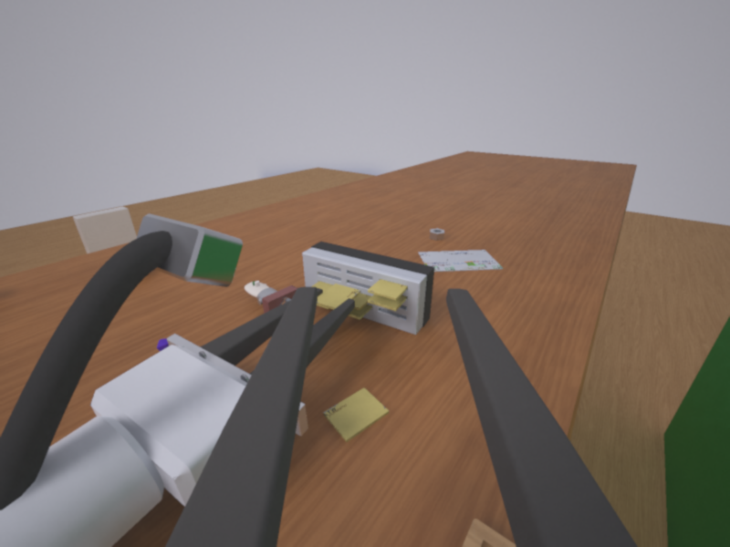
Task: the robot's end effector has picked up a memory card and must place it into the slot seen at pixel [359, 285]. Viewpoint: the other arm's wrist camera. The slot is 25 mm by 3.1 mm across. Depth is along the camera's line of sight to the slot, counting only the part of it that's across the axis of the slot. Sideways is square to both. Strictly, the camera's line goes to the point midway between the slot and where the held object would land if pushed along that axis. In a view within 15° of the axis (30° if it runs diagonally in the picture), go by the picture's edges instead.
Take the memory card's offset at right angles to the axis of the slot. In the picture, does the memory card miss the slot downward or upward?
It misses upward in the picture.
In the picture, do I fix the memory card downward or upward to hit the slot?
Fix it downward in the picture.
